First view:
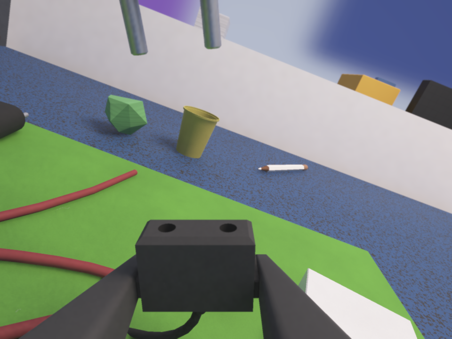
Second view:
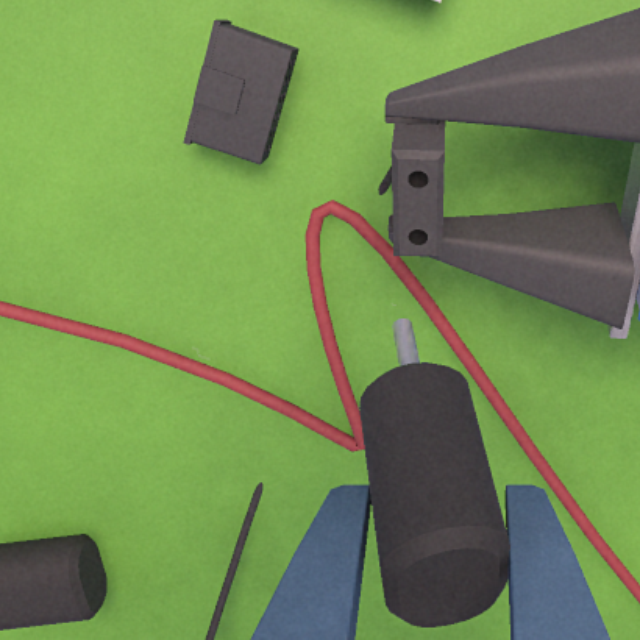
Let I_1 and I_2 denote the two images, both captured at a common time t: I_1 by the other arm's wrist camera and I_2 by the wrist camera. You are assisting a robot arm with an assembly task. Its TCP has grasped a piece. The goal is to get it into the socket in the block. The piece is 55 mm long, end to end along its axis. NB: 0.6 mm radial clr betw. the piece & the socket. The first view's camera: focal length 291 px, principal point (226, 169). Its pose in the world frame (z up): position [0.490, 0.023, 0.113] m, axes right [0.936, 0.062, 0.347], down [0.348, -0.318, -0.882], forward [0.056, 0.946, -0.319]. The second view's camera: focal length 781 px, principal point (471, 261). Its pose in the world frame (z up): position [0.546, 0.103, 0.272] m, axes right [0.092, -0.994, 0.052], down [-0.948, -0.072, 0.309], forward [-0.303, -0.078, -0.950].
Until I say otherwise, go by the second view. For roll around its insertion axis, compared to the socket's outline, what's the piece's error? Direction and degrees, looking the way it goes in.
Counterclockwise 3°
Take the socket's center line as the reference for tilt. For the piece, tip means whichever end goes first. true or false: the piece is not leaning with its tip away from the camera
true
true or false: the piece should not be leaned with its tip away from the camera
false
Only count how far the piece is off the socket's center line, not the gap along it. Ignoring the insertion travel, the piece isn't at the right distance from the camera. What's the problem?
It's too far from the camera.
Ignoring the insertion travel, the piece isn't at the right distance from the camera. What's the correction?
Bring it closer to the camera.
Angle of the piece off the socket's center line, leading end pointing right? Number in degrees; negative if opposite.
-11
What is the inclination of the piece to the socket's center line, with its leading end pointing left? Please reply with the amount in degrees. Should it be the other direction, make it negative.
11
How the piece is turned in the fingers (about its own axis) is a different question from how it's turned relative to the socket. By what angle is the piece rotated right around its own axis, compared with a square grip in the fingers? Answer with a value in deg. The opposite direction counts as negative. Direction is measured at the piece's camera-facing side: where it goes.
0
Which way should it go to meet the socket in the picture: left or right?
Right
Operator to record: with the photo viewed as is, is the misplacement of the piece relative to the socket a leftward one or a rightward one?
Leftward
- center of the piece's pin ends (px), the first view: (176, 51)
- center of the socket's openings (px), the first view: (197, 227)
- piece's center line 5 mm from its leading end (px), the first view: (173, 30)
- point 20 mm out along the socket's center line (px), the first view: (195, 166)
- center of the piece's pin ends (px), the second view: (404, 352)
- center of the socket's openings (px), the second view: (418, 209)
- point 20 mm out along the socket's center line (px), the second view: (415, 254)
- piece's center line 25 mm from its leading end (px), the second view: (421, 446)
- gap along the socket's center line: 50.9 mm
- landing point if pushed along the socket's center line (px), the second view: (413, 221)
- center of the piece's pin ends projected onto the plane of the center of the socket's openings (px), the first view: (185, 225)
